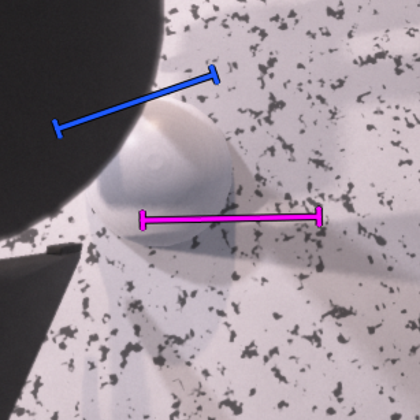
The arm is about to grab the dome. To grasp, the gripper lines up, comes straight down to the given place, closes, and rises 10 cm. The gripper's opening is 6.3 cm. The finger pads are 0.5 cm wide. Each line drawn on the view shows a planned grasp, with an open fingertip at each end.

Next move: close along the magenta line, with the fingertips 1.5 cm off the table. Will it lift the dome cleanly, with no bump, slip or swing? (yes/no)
no
